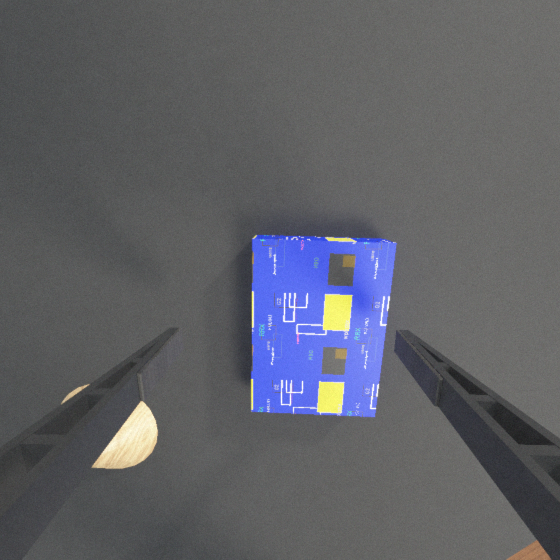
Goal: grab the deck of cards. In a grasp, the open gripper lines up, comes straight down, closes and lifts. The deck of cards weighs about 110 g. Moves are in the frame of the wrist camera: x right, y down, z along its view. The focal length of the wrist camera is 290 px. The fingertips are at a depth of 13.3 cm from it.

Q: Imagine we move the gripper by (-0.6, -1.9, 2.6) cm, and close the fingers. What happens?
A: A finger hits the deck of cards on the way in.
